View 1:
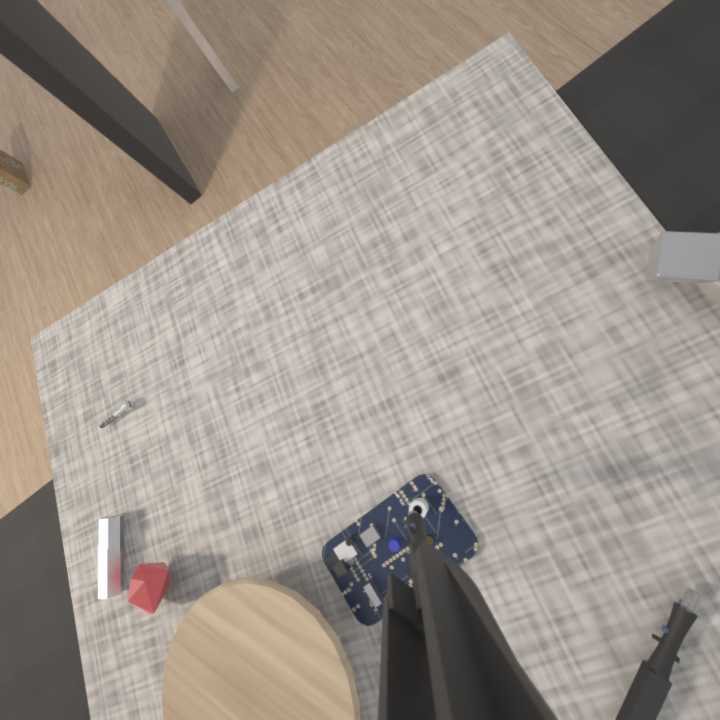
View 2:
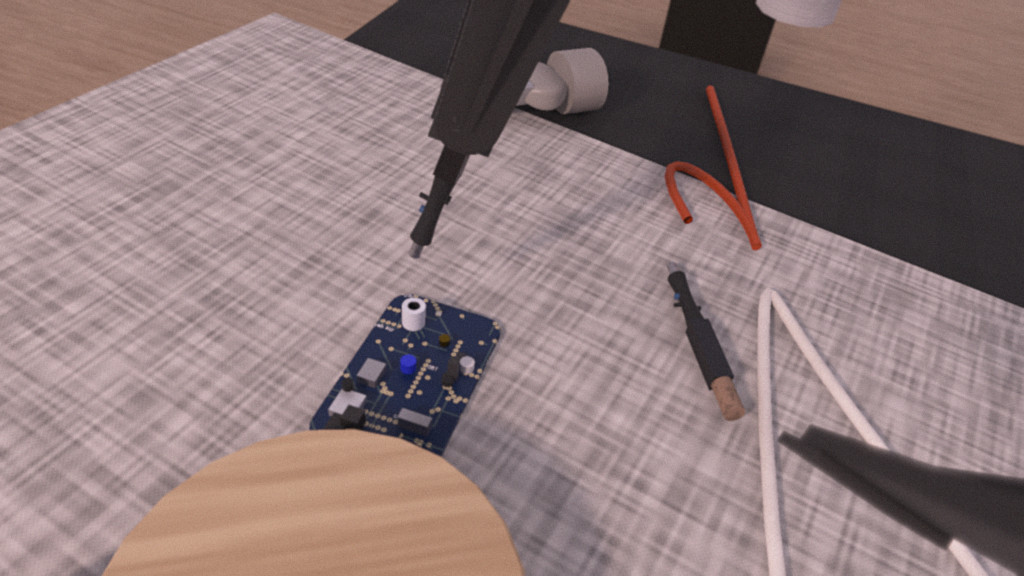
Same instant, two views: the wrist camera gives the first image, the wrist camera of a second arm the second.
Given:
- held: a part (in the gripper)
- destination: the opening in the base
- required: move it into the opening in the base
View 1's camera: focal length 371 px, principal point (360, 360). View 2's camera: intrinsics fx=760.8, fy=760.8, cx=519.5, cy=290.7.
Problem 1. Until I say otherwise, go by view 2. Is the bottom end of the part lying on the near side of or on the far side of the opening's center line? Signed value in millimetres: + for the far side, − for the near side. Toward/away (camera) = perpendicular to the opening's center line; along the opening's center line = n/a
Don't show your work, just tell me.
2.9
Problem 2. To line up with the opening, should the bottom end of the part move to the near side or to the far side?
near side
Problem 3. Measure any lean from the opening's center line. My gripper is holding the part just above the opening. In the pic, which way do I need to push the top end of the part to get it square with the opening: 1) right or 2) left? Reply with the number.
2
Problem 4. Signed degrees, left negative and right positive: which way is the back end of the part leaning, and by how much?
+17°
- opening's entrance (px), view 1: (417, 510)
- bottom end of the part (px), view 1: (413, 514)
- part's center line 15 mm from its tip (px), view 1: (416, 529)
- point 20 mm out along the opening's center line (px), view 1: (411, 519)
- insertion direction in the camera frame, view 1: [0.29, 0.18, 0.94]
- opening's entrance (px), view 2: (413, 305)
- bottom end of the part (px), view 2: (414, 254)
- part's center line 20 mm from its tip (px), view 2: (431, 212)
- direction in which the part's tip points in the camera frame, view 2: [-0.38, 0.69, 0.62]
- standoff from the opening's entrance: 22.8 mm
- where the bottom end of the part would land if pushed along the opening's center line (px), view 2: (413, 300)
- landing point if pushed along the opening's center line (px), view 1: (420, 504)
